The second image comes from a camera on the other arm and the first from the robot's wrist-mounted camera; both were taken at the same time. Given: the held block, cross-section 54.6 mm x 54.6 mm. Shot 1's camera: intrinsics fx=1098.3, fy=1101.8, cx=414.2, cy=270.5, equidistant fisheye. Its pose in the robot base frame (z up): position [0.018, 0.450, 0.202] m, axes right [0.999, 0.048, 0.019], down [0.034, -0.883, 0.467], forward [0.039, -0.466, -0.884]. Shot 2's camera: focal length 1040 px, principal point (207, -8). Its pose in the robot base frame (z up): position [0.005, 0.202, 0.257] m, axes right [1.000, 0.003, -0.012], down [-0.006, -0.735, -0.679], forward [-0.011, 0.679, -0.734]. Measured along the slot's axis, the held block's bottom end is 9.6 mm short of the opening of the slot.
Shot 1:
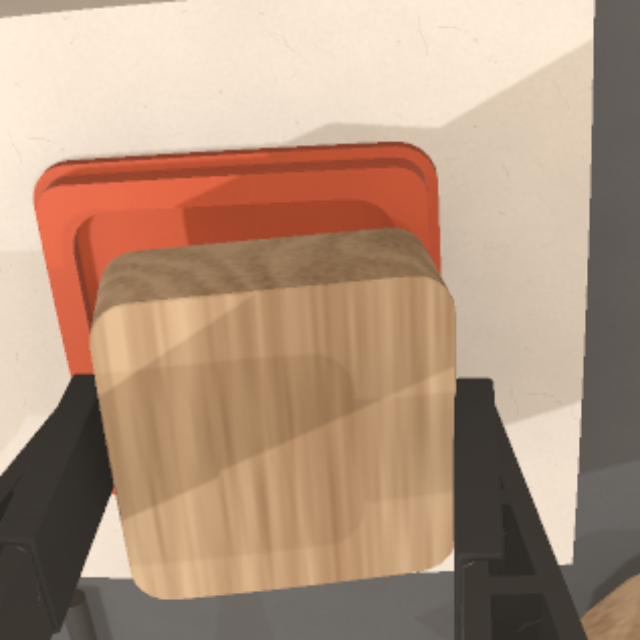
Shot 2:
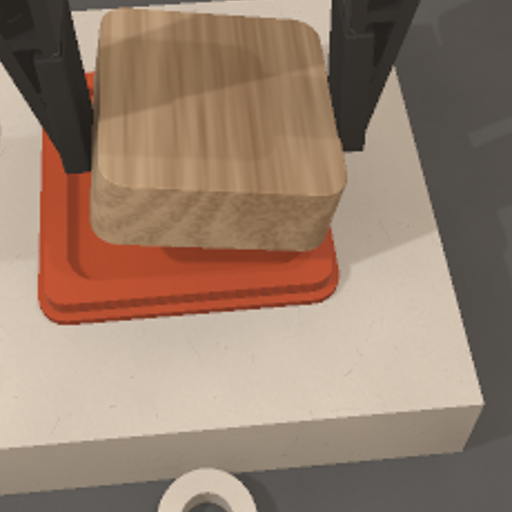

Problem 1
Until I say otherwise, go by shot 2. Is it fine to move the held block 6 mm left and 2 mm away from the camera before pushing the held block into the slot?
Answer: No. Swing the held block's rear end 9.8° left and 5.1° toward the camera, pivoting on its leading end. Then make that move, and slide it straight in.
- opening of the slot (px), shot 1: (245, 349)
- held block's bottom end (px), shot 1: (274, 387)
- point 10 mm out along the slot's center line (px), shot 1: (238, 380)
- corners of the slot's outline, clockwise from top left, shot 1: (66, 214), (395, 197), (409, 468), (122, 476)
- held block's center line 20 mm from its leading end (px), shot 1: (284, 448)
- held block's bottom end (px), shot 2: (204, 152)
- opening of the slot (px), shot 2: (180, 169)
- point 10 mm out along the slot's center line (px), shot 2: (179, 147)
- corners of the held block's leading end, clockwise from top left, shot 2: (93, 64), (299, 77), (329, 252), (89, 244)
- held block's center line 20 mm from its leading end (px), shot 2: (217, 97)
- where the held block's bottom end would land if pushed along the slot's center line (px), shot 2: (204, 174)
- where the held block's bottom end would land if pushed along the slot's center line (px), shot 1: (279, 357)

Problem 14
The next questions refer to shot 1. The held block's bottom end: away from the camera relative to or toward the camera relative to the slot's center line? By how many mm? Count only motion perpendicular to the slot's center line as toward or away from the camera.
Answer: 0 mm
